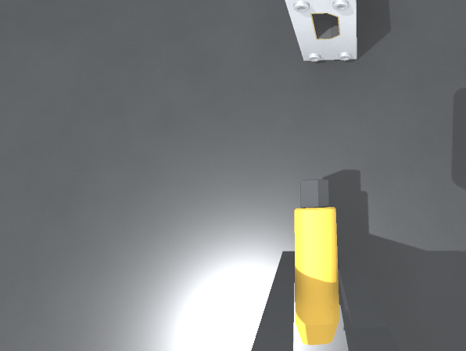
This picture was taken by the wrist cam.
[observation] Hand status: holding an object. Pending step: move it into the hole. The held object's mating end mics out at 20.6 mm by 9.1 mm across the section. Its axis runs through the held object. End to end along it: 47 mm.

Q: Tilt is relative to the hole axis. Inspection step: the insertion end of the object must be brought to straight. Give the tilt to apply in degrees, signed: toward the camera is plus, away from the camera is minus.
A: -4°
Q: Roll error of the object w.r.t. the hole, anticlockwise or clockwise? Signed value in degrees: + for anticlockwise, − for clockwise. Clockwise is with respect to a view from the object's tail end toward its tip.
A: -8
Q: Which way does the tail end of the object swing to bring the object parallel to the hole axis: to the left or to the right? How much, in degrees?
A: 1 deg left
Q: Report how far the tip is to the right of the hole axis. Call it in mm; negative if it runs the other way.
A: -4.8
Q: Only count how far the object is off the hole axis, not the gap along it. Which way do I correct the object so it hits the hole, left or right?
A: right
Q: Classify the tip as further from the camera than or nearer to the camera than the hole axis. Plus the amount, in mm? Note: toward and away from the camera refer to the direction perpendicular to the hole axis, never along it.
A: 3.0 mm further
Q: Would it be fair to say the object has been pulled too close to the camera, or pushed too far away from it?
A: pushed
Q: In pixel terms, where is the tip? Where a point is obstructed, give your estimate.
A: [313, 181]
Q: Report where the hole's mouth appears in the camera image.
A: [326, 26]
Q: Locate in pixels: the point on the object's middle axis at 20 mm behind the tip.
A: [314, 243]
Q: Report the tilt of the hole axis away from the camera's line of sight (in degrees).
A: 62
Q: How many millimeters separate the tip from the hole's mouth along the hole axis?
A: 58.7 mm
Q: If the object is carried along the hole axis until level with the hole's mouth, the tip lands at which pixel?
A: [314, 30]
